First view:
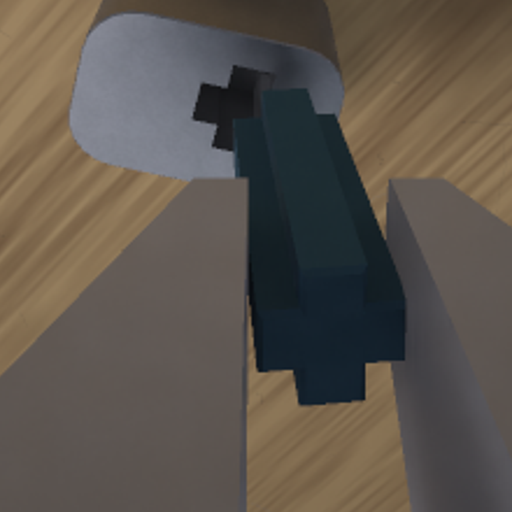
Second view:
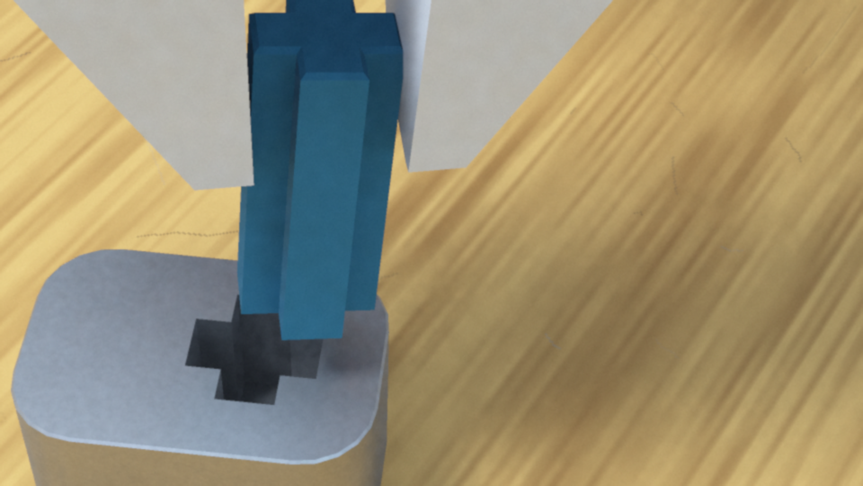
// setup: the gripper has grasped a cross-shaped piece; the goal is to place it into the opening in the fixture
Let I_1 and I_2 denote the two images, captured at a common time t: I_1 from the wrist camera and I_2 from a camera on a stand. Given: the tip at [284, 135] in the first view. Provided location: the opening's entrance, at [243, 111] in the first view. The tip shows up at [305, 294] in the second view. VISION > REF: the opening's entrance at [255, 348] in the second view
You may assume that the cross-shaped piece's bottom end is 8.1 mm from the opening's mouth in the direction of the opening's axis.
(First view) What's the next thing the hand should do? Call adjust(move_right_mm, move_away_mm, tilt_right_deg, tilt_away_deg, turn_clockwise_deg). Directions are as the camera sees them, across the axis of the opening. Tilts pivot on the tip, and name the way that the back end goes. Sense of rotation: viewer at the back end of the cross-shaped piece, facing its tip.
adjust(-6.5, 1.2, -5, 6, 14)
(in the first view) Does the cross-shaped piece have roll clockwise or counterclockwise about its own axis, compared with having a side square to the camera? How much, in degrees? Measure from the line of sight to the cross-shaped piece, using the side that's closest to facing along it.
clockwise, 13°
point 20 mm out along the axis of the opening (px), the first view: [241, 197]
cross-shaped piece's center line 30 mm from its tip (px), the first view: [317, 273]
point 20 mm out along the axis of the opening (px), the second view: [247, 244]
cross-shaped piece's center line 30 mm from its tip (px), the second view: [321, 100]
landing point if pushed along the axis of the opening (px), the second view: [306, 335]
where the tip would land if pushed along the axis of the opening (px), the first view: [282, 104]
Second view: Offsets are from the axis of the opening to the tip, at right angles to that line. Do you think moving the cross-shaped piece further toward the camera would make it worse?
No
